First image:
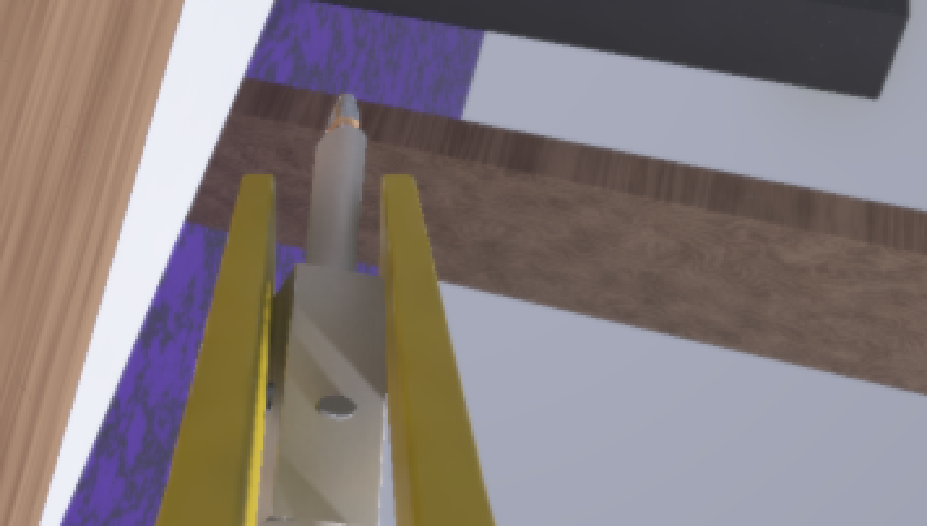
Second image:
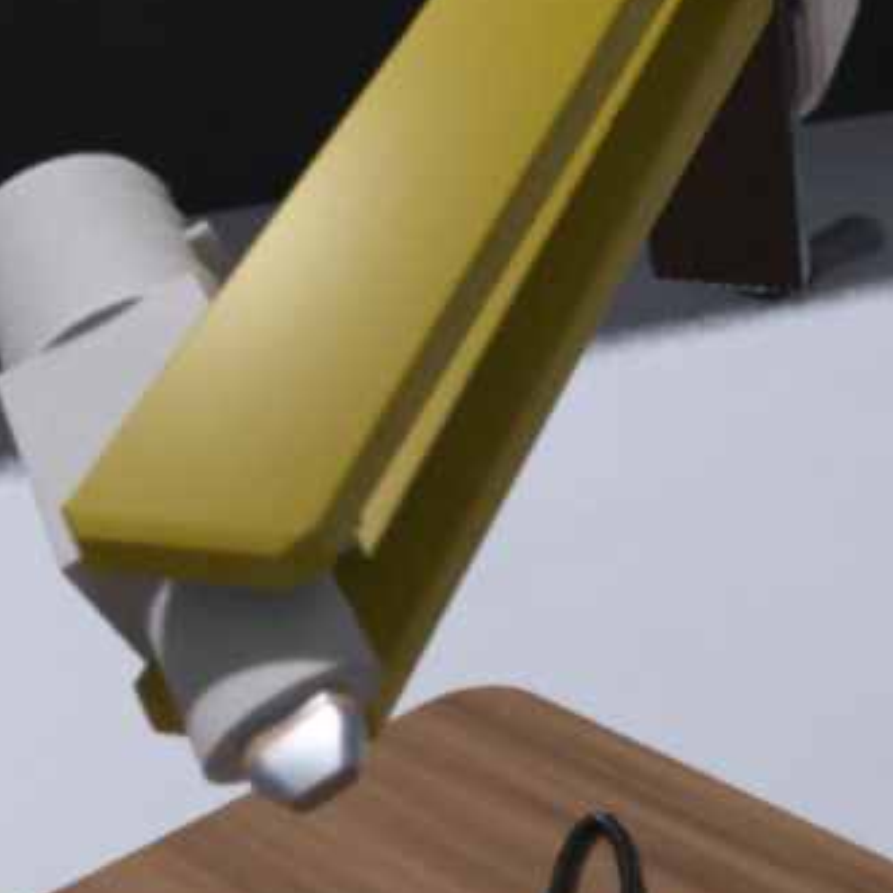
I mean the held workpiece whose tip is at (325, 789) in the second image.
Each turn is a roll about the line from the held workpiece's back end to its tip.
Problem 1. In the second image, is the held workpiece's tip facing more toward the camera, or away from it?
Toward
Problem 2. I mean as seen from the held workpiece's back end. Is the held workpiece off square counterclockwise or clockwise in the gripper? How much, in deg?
14° clockwise
